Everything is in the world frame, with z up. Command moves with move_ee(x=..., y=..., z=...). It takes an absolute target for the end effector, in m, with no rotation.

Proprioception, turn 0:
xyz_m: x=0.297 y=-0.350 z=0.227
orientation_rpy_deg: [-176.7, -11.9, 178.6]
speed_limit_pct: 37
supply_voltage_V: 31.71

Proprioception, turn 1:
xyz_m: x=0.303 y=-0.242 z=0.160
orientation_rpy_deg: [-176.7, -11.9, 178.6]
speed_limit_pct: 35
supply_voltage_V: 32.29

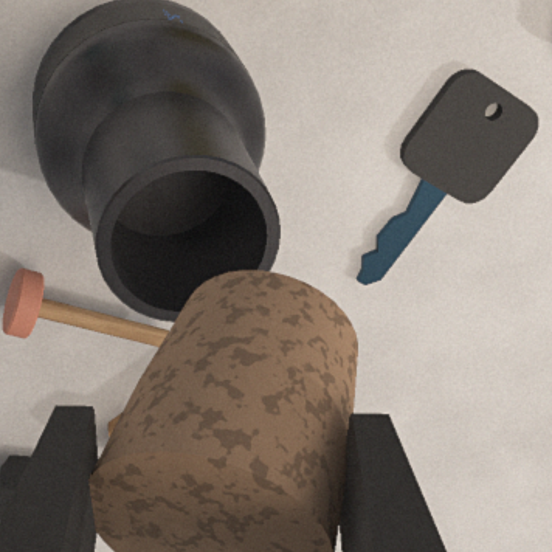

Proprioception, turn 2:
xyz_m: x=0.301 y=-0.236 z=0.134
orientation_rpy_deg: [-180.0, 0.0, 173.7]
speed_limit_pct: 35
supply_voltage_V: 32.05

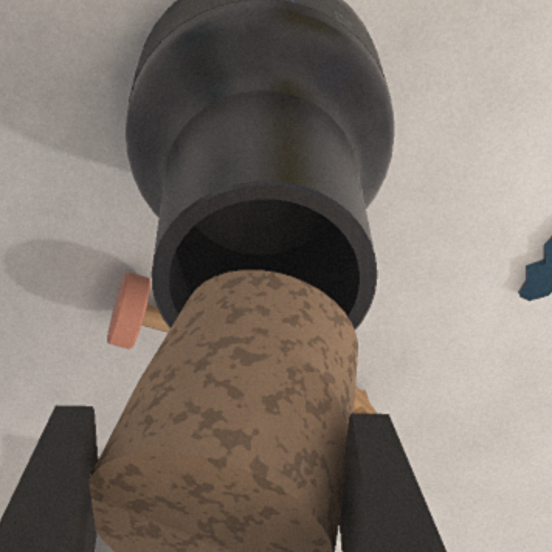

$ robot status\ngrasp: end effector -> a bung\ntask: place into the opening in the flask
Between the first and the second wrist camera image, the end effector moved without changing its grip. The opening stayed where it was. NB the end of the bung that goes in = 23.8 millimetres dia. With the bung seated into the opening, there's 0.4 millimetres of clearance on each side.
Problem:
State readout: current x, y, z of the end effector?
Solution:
x=0.301 y=-0.236 z=0.134
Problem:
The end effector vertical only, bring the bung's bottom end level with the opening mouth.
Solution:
move_ee(x=0.301, y=-0.236, z=0.119)
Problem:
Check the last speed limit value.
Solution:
35%
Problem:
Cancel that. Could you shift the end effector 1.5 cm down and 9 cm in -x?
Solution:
move_ee(x=0.211, y=-0.236, z=0.119)
